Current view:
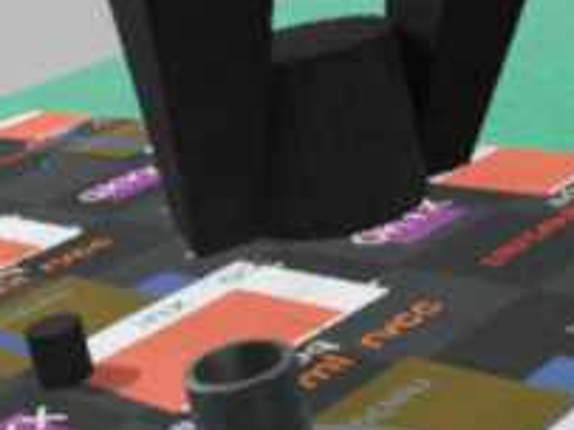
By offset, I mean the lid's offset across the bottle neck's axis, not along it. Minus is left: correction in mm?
-12.1 mm
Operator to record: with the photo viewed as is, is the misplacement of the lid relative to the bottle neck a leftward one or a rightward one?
Rightward
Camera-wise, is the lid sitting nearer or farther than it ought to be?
farther
